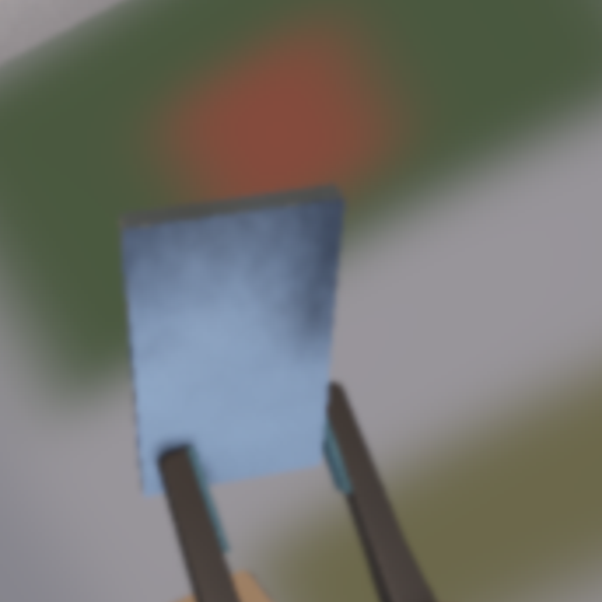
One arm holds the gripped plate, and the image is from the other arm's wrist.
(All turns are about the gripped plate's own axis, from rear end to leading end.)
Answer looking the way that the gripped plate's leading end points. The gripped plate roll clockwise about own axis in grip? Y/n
No

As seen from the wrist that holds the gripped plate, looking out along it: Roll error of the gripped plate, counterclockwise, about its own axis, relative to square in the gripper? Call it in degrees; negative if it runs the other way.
17

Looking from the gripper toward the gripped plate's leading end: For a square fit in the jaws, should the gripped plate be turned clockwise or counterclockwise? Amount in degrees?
Clockwise, 17 deg

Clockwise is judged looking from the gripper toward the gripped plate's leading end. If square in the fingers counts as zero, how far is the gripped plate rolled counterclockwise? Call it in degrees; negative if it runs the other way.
17
